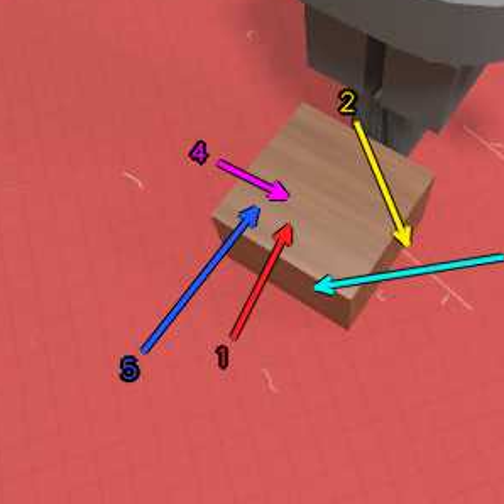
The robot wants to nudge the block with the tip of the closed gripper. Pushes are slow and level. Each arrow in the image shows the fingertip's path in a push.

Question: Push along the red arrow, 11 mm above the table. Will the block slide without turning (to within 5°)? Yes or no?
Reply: No
